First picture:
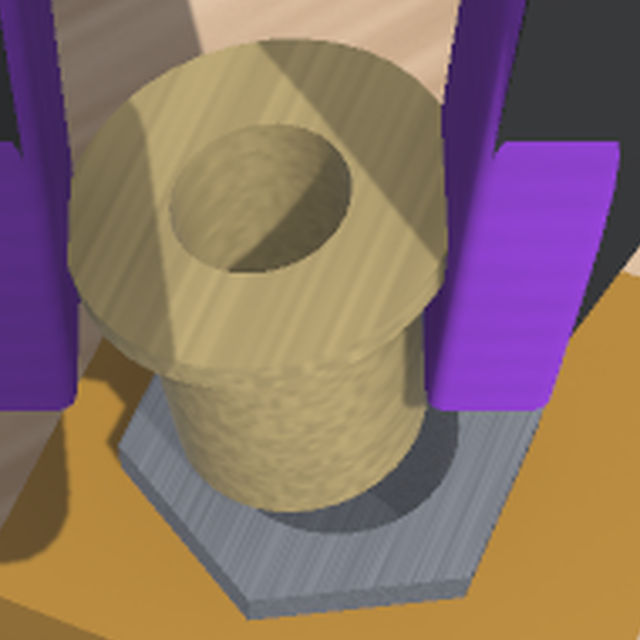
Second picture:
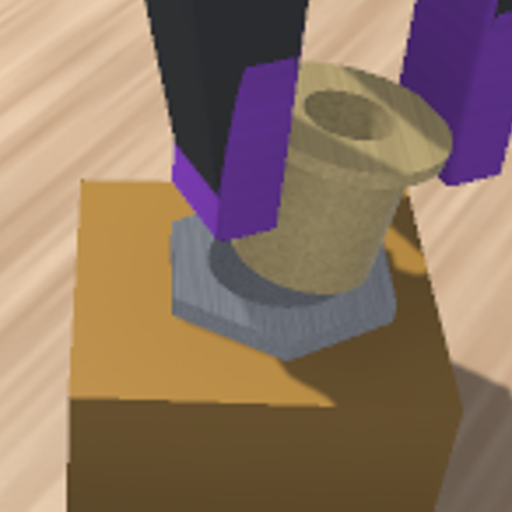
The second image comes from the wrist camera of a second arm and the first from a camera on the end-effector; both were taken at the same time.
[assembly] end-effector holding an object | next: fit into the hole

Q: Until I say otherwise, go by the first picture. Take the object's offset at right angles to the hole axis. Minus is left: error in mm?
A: -2.6 mm
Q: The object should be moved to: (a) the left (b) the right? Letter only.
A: b
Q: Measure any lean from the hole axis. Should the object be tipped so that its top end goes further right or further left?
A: right
